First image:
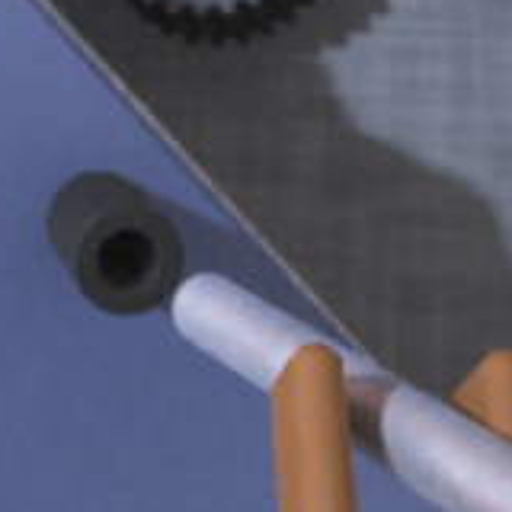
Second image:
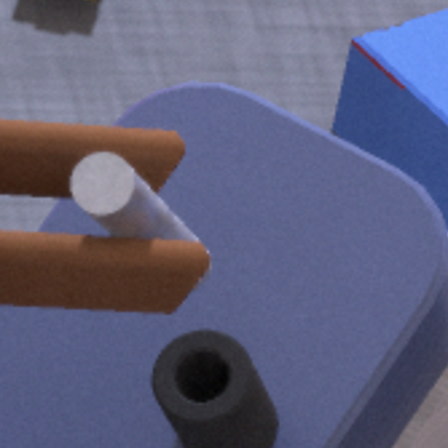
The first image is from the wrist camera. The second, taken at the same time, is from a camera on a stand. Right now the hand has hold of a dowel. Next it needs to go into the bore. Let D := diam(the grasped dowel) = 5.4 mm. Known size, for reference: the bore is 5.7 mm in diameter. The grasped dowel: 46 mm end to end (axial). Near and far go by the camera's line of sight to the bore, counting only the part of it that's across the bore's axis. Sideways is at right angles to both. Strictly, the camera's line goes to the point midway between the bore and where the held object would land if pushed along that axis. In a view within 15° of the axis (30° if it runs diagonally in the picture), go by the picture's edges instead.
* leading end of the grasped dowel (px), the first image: (204,307)
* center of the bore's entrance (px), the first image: (128,260)
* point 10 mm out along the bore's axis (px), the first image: (151,290)
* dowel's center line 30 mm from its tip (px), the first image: (434,449)
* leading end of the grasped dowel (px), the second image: (183,265)
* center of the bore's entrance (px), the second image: (201,375)
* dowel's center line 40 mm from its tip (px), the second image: (113,194)
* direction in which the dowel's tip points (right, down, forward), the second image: [0.29, 0.18, 0.94]
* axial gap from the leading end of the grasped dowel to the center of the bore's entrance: 28.4 mm
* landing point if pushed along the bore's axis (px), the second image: (236,367)
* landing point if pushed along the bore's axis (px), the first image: (130,221)

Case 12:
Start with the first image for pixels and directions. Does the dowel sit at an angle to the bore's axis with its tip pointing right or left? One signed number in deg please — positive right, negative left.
-13.5

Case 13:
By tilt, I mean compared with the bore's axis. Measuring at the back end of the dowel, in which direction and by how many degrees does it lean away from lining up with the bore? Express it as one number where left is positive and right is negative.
-13.5°

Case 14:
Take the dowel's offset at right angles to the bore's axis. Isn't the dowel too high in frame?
Yes

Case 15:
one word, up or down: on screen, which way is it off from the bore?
up
